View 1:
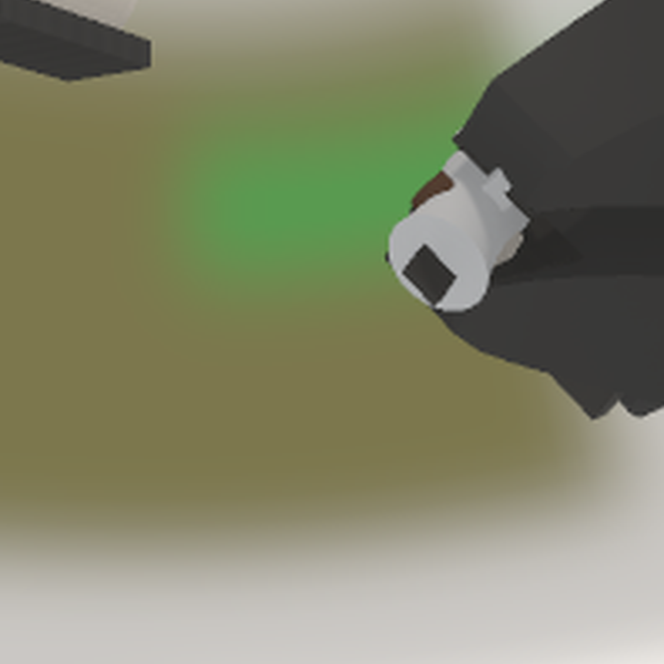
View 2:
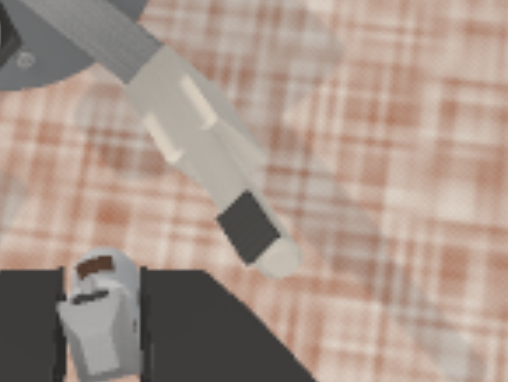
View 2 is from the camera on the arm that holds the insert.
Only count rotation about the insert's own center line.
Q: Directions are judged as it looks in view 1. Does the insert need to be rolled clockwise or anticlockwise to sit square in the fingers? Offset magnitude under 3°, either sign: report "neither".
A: anticlockwise
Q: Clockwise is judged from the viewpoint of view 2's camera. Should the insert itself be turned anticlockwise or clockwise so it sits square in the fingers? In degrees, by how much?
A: clockwise, 15°
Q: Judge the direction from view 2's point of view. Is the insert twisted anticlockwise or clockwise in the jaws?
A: anticlockwise
